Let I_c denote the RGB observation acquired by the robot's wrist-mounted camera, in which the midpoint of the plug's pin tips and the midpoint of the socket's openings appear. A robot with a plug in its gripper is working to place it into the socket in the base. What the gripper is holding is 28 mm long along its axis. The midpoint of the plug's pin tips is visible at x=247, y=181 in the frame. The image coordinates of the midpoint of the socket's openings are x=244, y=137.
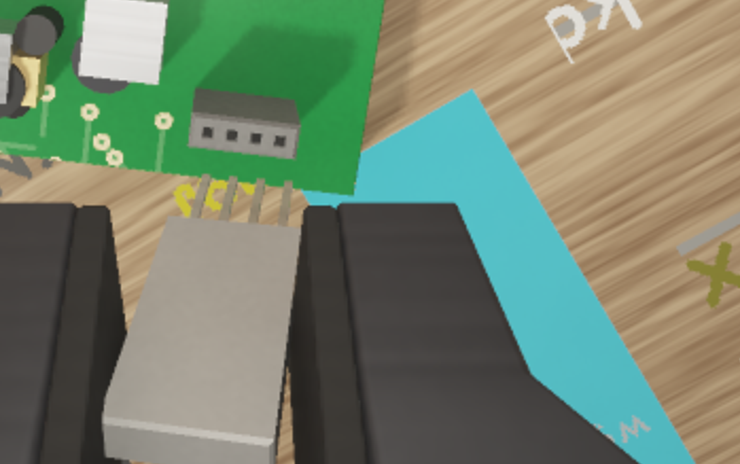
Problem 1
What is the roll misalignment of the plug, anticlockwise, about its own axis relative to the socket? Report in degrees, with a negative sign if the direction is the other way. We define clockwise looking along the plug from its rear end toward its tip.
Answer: 7
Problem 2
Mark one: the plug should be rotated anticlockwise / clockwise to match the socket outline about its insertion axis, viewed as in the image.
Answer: clockwise
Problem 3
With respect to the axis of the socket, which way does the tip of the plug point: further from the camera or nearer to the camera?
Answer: nearer
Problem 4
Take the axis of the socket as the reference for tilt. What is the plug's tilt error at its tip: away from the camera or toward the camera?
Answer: The tip is off by 12° toward the camera.
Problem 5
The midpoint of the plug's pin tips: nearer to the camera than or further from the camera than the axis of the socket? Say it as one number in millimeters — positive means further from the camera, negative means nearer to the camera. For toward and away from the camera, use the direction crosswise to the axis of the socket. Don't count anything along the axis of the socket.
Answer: 0.0
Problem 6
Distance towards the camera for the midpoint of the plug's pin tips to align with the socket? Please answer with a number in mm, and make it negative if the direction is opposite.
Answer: 0.0
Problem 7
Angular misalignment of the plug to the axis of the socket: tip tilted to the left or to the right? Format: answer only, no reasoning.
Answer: right
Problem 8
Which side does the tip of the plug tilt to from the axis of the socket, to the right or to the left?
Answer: right
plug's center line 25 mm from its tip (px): x=195, y=409
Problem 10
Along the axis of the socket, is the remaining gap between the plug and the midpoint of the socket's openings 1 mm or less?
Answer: no
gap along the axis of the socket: 11.1 mm
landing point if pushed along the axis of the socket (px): x=244, y=137
